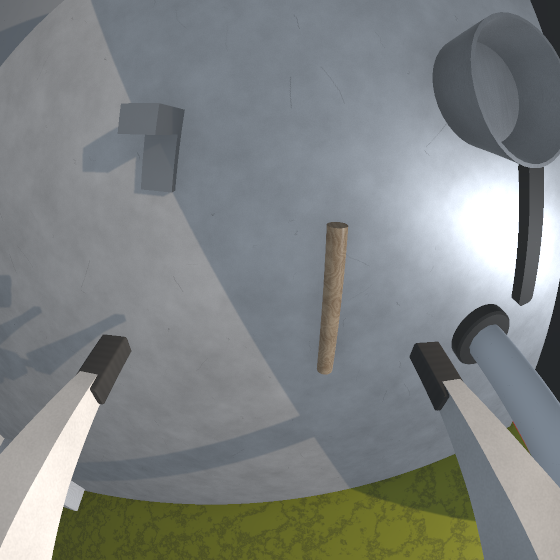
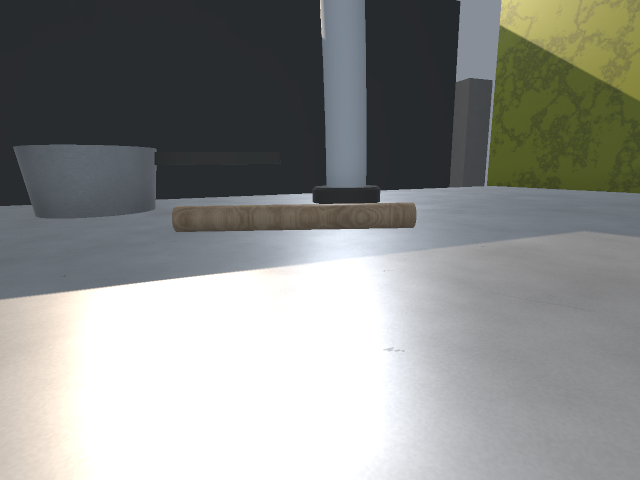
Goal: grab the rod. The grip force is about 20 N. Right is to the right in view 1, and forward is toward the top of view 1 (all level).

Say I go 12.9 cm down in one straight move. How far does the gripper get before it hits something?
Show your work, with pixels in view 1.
Path of the gripper's tip: [270, 353] to [273, 230]
Height above the table: 16.8 cm to 3.9 cm
Nothing is in the way.
Answer: All the way
